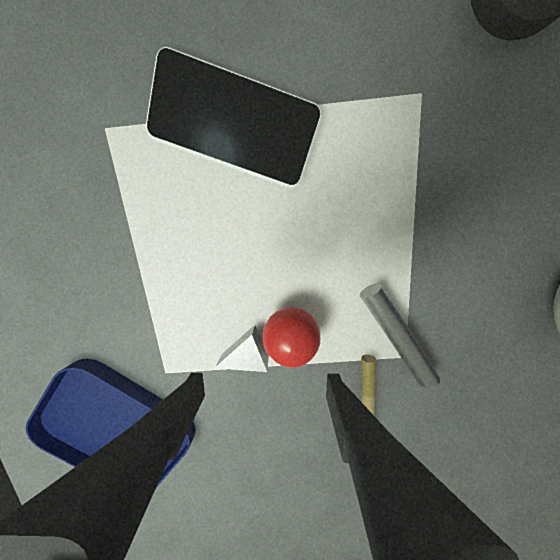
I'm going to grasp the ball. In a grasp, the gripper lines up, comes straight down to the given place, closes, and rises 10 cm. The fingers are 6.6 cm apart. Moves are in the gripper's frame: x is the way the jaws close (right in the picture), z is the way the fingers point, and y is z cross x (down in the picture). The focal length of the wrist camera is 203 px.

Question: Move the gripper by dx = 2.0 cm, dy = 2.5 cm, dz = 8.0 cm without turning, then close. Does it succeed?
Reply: No.
